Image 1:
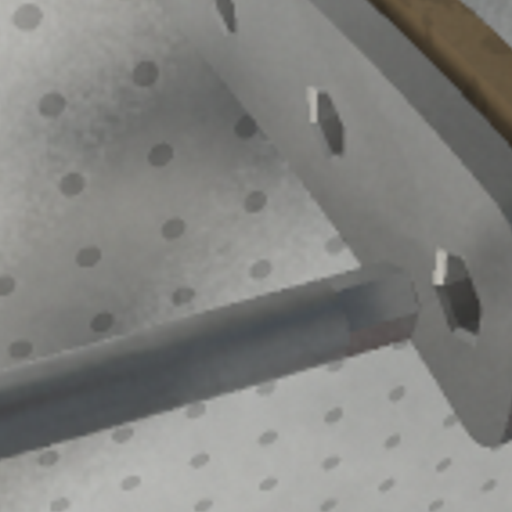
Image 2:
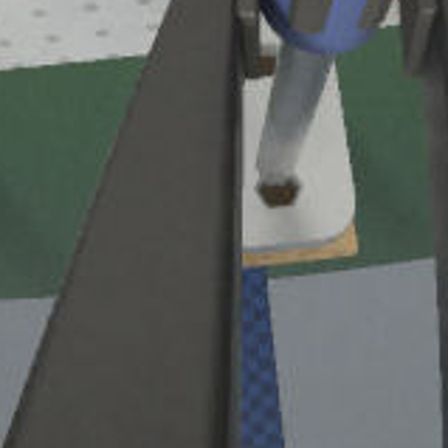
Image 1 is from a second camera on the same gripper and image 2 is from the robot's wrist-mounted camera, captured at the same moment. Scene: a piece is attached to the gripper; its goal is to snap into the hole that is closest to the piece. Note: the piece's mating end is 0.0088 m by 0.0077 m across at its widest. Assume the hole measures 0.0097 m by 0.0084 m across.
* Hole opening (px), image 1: (457, 296)
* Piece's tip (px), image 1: (402, 297)
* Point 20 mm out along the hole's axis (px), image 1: (302, 344)
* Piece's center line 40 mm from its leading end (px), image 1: (80, 392)
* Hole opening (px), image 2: (278, 187)
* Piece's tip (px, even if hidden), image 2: (274, 168)
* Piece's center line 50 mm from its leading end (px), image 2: (298, 83)
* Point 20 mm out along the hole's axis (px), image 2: (277, 156)
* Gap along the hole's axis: 5.8 mm
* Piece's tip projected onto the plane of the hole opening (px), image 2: (274, 176)
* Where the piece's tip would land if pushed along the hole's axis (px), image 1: (445, 284)
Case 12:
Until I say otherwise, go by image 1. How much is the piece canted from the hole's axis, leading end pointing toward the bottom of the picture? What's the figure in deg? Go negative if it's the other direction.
+1
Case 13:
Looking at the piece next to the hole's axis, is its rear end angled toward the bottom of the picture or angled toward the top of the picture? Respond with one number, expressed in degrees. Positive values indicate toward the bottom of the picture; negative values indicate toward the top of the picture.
-1
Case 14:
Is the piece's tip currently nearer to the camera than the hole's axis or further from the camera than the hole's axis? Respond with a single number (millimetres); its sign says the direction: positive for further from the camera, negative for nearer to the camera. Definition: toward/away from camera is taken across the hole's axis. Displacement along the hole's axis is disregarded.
+2.2
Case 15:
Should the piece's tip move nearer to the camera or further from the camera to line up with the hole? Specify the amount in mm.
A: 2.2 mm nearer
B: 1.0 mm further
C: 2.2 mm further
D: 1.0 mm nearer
A
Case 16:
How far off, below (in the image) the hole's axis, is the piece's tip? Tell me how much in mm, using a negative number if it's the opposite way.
-1.6
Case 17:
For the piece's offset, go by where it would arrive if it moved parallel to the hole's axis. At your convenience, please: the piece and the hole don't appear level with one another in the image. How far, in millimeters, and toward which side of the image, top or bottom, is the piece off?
Toward the top, 1.6 mm
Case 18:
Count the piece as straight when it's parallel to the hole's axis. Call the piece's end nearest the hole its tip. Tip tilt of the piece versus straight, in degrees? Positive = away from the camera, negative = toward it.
+6°
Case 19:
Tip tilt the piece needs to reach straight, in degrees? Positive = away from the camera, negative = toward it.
-6°
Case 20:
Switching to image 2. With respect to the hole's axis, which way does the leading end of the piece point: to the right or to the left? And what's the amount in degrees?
Left, 5°
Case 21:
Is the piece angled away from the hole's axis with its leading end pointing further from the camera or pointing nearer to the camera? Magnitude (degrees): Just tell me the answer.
Further, 3°
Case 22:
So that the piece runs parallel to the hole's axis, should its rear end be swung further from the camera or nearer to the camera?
Further
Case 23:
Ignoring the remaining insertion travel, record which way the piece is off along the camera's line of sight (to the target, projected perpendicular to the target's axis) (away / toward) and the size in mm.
Away, 2.6 mm
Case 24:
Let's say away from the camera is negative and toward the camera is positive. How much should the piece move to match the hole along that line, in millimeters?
+2.6 mm
